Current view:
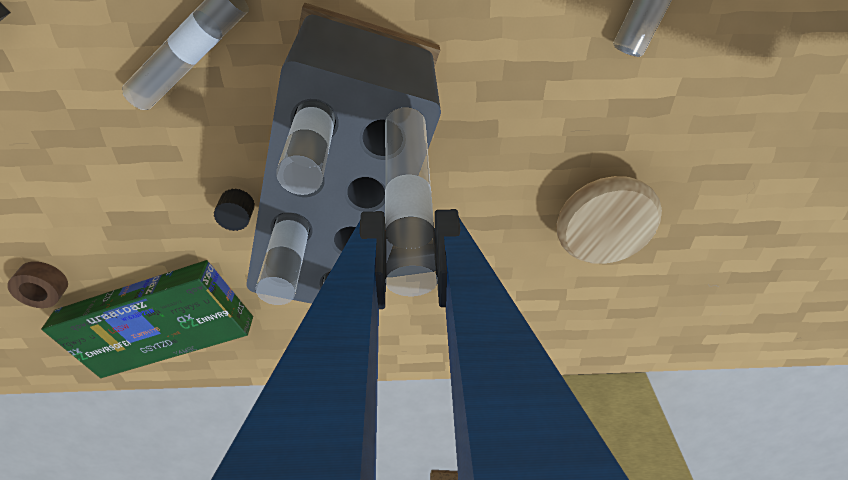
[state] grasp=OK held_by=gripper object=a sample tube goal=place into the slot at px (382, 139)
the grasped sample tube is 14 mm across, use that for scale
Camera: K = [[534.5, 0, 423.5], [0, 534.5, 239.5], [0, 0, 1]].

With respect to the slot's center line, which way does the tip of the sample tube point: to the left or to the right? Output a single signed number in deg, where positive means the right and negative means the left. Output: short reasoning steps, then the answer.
Tip at (405, 122)
50 mm back along its center line: (409, 231)
If it were straight, that would be at (407, 204)
The difference has a component of 3.8 px to the right
At about 3.59 px/mm, that's 3.8 / 3.59 = 1.1 mm
Its back end leans asin(1.1 / 50) = 1° that way, so its tip points to the left
Answer: -1

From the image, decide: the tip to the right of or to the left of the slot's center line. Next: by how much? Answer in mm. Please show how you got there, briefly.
Tip at (405, 122), slot at (382, 139)
Gap along the axis ≈ 8.1 mm
Pushed straight in, it lands at (405, 112)
Its miss has a component of 22.0 px to the right
Scale that way ≈ 2.76 px/mm
Offset = 22.0 / 2.76 = 8.0 mm
Answer: Right, 8.0 mm

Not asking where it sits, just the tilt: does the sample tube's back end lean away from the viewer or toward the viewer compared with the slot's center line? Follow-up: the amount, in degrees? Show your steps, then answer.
If it were straight, the sample tube would be seen about 26° from end-on
It's seen about 38° from end-on
Its back end leans 38 - 26 = 12° away from the viewer, so its tip points toward the viewer
Answer: Away, 12°

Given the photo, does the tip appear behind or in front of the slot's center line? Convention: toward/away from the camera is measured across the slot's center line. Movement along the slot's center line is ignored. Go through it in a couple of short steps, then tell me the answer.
Tip at (405, 122), slot at (382, 139)
Gap along the axis ≈ 8.1 mm
Pushed straight in, it lands at (405, 112)
Its miss has a component of 27.8 px toward the viewer
Scale that way ≈ 2.52 px/mm
Offset = 27.8 / 2.52 = 11.0 mm
Answer: In front
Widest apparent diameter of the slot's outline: 40 px
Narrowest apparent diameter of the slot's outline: 36 px
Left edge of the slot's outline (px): (362, 139)
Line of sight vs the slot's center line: 28°
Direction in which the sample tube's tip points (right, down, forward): [-0.05, -0.77, 0.64]
